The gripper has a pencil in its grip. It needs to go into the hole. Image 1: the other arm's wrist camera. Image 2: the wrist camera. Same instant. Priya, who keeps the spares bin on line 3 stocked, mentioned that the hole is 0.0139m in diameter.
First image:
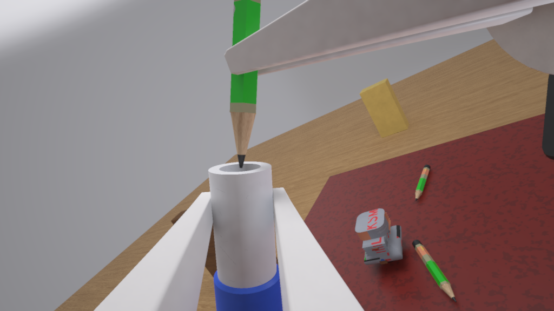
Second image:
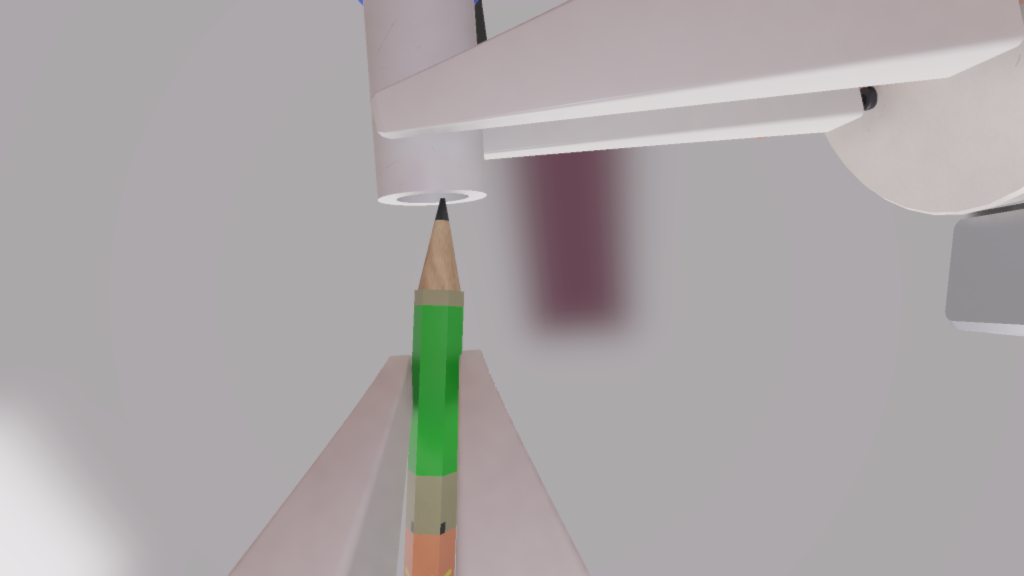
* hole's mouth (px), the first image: [240, 167]
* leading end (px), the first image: [240, 167]
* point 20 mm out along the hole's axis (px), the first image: [235, 106]
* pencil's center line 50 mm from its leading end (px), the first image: [247, 9]
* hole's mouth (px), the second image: [432, 198]
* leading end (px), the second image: [442, 198]
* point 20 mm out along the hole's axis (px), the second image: [440, 301]
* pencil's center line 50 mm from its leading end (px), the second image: [433, 463]
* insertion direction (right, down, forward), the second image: [-0.06, -1.00, -0.05]
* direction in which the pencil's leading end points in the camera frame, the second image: [0.03, -1.00, 0.05]
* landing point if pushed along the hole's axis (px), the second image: [442, 197]
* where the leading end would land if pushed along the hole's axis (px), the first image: [241, 168]
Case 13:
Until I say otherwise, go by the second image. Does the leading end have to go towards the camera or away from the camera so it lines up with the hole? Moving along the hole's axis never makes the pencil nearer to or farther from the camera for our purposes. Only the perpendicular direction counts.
away
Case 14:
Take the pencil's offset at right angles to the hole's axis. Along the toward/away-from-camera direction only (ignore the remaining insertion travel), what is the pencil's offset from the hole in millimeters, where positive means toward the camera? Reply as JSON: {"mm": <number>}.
{"mm": 0.7}
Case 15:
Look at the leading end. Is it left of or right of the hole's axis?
right
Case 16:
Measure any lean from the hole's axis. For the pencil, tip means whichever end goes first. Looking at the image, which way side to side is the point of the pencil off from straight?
Right
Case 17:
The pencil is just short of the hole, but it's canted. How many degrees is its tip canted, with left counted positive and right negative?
-6°
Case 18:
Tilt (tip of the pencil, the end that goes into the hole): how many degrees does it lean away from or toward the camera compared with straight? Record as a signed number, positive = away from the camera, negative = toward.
5°
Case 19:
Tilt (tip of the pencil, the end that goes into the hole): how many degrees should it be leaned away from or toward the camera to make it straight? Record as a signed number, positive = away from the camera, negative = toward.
-5°
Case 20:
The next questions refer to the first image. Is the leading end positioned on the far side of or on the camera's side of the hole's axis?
camera's side
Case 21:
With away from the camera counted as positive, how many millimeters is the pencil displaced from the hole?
-2.0 mm
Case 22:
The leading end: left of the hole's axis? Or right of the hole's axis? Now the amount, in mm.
right, 0.3 mm
